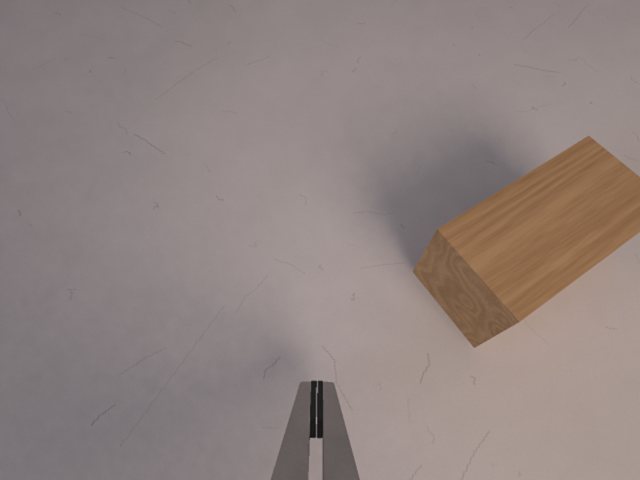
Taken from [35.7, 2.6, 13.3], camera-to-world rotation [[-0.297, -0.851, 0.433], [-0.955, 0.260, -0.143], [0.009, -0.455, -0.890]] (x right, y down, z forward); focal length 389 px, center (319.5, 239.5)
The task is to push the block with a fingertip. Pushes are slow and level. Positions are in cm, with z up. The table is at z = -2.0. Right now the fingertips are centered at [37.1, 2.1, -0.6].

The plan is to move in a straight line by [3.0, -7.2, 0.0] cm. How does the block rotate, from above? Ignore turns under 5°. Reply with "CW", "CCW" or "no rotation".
CW
